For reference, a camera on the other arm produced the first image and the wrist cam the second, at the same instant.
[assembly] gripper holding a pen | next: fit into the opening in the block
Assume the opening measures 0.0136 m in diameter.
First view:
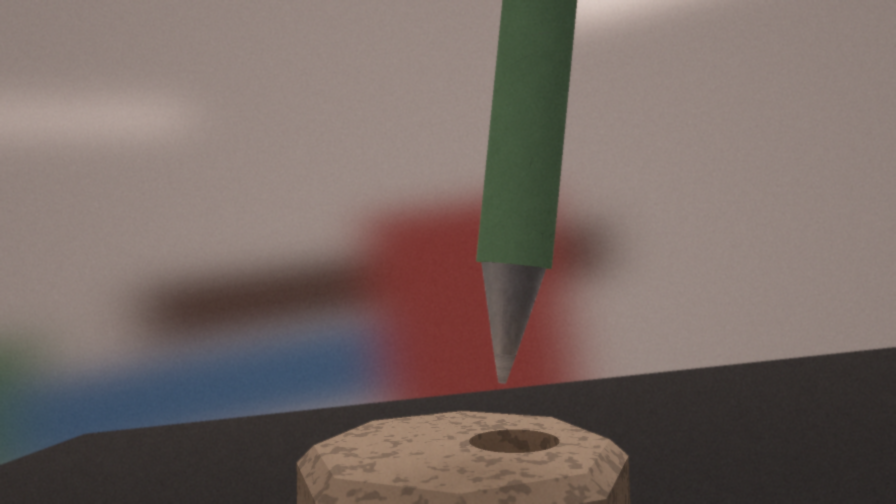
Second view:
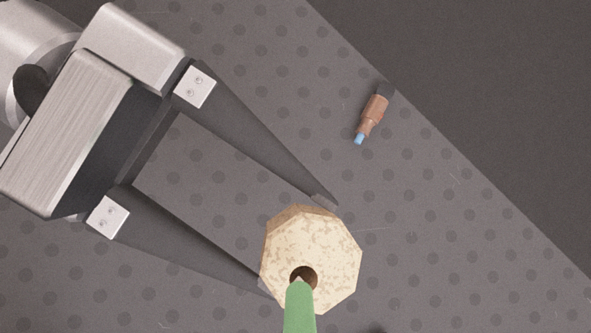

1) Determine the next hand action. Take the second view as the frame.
Swing the pen's tail end 6° right and 4° towards the camera, pivoting on its leading end. Shift the pen 1.7 mm right and 4.8 mm away from the camera. Then guide it straight in.
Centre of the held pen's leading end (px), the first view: [502, 382]
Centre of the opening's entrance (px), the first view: [514, 440]
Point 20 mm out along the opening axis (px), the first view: [509, 307]
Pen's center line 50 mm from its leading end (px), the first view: [535, 42]
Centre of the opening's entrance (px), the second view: [303, 280]
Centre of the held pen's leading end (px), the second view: [298, 277]
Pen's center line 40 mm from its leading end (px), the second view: [299, 323]
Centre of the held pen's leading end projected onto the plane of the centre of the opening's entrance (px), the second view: [297, 271]
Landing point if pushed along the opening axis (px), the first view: [504, 449]
